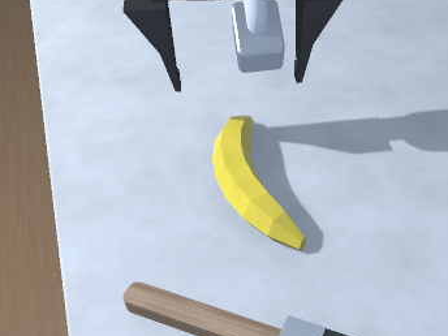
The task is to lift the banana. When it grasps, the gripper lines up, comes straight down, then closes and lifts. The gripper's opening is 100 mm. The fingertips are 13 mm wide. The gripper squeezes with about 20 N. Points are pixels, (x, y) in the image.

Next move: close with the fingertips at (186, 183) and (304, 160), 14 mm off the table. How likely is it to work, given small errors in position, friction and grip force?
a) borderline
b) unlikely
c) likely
a
